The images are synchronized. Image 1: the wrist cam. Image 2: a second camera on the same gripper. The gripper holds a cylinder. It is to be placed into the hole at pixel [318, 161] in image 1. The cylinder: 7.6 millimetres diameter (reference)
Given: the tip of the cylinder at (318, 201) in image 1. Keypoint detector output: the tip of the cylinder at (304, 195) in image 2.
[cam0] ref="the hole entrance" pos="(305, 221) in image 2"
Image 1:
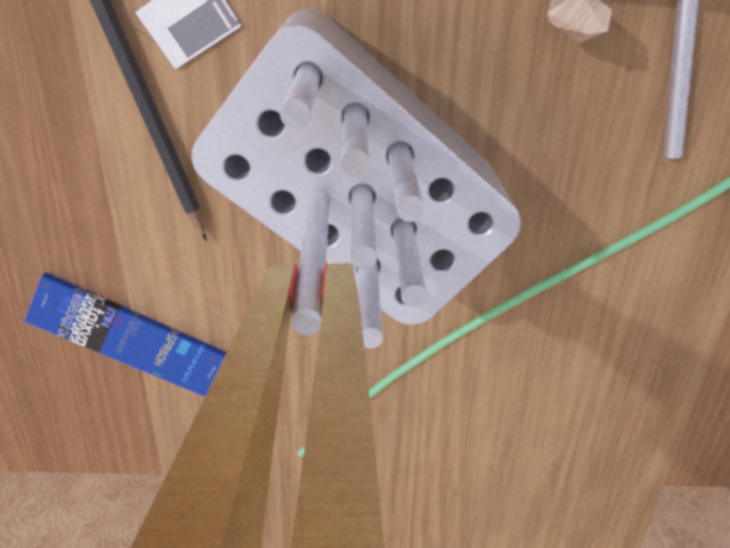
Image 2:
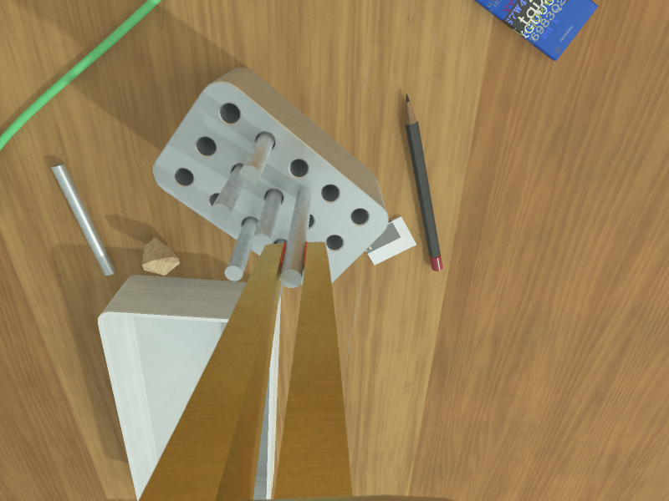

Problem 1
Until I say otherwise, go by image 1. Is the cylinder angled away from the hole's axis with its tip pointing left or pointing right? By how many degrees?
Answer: 1 degree left

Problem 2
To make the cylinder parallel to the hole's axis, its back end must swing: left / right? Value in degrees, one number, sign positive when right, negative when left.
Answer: -1

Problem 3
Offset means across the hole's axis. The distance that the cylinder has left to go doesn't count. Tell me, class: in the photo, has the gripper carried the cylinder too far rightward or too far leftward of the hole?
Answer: It has carried it too far rightward.

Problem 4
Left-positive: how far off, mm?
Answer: -2 mm

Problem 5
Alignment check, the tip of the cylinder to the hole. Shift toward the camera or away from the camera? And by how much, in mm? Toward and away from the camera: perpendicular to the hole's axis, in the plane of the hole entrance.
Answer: 14 mm toward

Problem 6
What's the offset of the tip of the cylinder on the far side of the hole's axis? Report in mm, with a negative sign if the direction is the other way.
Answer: 14
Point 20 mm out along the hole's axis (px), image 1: (314, 182)
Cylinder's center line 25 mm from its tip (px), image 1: (315, 231)
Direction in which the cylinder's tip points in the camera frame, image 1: [-0.03, -0.49, 0.87]
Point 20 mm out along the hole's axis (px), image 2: (303, 239)
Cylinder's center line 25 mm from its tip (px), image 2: (301, 216)
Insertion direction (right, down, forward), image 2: [-0.01, -0.49, 0.87]
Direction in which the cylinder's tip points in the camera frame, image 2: [0.00, -0.49, 0.87]
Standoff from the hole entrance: 0 mm
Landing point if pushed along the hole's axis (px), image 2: (304, 195)
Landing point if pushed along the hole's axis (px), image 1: (318, 200)

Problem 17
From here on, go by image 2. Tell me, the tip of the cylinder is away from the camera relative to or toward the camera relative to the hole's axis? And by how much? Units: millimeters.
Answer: 14 mm toward

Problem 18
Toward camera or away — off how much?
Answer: 14 mm toward the camera.
